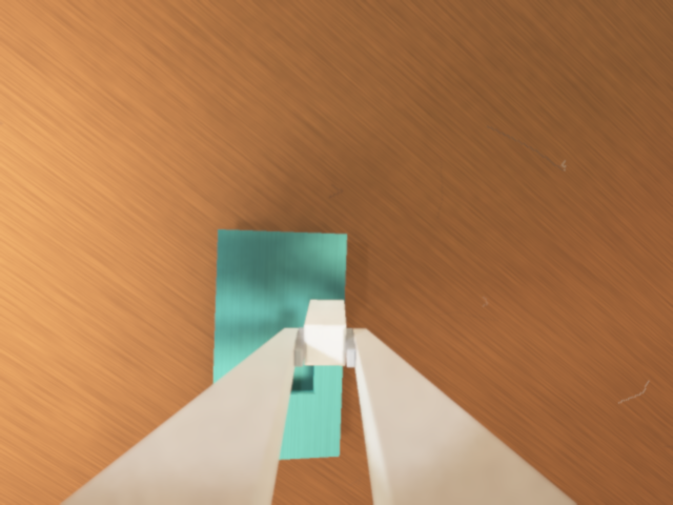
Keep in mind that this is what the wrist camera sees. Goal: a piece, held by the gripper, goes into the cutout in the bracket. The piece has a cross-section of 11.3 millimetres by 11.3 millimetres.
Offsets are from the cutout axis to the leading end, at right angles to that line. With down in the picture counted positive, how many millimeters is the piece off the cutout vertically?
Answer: -21 mm
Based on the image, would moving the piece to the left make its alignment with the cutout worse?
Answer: No
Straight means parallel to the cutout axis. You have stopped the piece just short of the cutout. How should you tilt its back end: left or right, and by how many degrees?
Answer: Right, 11°
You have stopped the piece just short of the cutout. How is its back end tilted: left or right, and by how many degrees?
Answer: Left, 11°
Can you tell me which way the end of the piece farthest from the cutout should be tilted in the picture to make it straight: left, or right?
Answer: Right
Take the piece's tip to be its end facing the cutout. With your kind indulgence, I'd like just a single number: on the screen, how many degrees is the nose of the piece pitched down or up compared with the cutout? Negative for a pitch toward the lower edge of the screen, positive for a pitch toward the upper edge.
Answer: +6°
